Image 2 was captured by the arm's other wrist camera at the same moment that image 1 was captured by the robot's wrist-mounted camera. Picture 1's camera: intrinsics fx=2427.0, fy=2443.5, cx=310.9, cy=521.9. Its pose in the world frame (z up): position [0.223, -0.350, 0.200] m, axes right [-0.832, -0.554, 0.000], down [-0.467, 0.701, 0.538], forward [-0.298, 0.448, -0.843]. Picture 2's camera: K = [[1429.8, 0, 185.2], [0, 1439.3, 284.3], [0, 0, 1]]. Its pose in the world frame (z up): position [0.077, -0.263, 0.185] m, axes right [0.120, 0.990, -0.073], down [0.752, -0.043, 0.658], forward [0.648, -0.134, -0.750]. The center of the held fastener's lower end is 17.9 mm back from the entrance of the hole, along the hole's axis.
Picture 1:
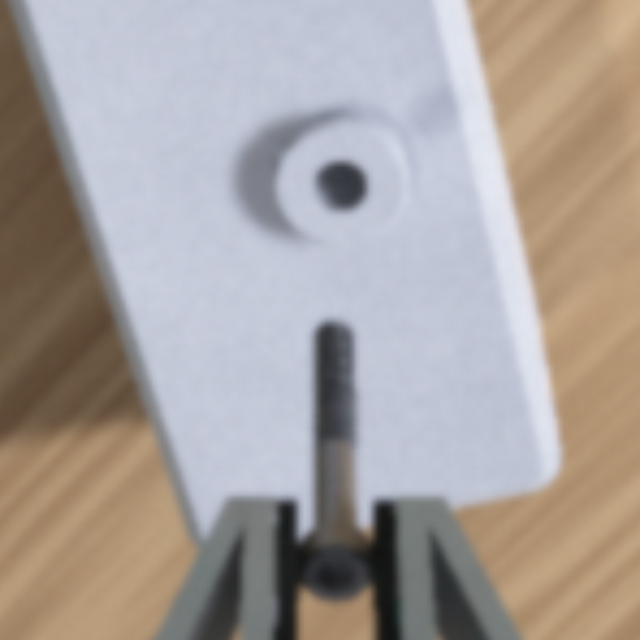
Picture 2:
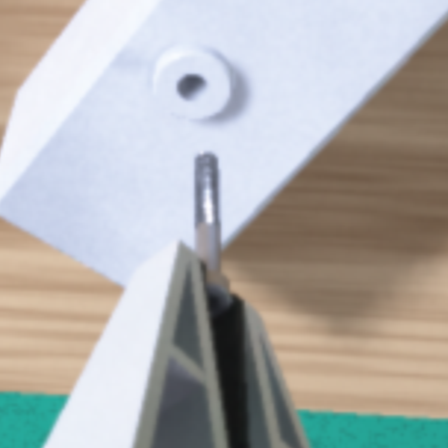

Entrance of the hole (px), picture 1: [340, 186]
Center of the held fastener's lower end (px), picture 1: [333, 336]
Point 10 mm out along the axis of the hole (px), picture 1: [342, 245]
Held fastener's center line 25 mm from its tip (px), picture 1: [335, 558]
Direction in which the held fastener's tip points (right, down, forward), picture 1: [0.00, -0.61, 0.79]
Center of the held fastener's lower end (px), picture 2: [206, 161]
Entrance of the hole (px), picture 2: [192, 87]
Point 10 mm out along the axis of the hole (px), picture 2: [187, 132]
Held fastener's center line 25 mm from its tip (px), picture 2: [208, 291]
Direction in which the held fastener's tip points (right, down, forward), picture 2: [0.00, -0.61, 0.79]
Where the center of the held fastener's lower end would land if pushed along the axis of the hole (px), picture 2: [214, 78]
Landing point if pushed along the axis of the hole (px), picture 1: [331, 224]
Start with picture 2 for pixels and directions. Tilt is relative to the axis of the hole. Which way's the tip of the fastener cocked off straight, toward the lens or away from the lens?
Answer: Away
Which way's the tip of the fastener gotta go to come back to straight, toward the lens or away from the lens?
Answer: Toward
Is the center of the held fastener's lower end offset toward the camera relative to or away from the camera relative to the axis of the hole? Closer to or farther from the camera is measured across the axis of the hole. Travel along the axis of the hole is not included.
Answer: Toward
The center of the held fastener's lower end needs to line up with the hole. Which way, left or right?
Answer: Left
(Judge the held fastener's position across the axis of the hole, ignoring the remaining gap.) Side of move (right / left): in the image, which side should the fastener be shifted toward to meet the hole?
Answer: Left
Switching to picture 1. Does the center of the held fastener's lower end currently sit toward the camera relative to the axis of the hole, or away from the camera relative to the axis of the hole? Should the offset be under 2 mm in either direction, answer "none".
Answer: Away
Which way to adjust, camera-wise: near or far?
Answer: Near.
